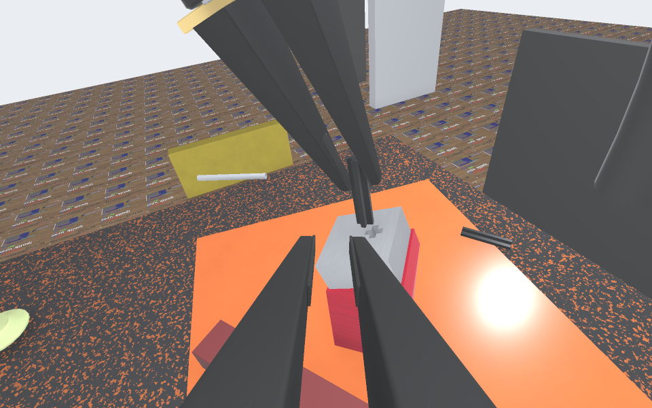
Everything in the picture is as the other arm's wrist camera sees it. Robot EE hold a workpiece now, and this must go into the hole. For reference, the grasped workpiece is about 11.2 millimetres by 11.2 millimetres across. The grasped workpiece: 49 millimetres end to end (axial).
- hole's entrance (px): (373, 231)
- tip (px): (365, 223)
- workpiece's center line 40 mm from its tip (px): (357, 170)
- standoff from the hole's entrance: 5.7 mm
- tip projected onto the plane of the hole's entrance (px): (368, 229)
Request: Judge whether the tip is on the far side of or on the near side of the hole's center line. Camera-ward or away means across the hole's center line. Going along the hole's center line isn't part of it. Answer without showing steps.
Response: far side
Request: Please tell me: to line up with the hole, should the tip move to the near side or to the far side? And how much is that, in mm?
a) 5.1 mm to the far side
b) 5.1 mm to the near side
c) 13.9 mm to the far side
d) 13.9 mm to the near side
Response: b
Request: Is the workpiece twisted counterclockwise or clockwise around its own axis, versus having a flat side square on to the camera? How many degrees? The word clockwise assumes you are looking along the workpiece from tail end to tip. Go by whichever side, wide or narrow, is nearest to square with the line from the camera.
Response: clockwise, 19 degrees
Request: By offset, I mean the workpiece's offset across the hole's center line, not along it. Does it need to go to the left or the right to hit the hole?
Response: right
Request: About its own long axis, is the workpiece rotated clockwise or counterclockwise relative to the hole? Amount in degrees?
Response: 0 degrees
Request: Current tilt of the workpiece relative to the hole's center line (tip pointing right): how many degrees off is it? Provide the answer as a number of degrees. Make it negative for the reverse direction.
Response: -14
